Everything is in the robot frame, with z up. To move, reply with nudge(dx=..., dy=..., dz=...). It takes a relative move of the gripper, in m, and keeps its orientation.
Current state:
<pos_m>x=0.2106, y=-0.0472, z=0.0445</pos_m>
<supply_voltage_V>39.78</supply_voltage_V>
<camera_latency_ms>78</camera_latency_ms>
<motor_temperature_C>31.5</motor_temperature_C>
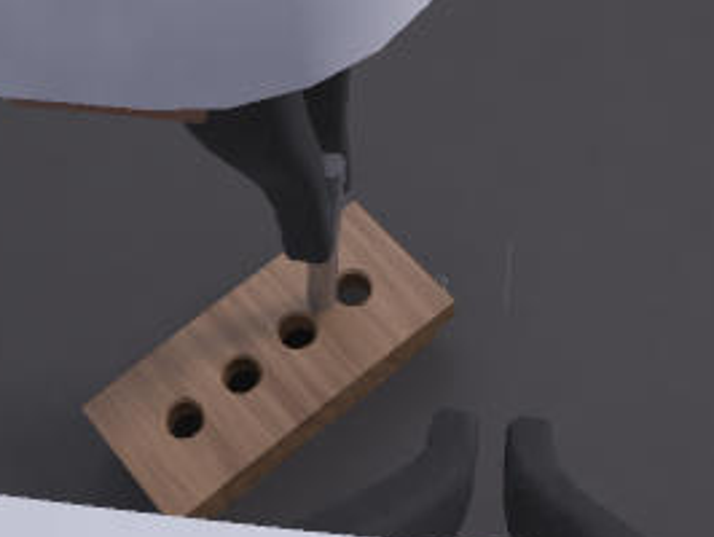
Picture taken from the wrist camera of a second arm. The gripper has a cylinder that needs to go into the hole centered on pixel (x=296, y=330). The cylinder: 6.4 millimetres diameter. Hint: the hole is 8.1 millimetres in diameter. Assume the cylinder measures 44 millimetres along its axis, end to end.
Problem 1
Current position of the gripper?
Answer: x=0.2106, y=-0.0472, z=0.0445
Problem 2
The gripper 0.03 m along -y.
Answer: nudge(dx=0.0000, dy=-0.0300, dz=0.0000)
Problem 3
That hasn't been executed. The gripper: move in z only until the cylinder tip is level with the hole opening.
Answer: nudge(dx=0.0000, dy=0.0000, dz=-0.0012)
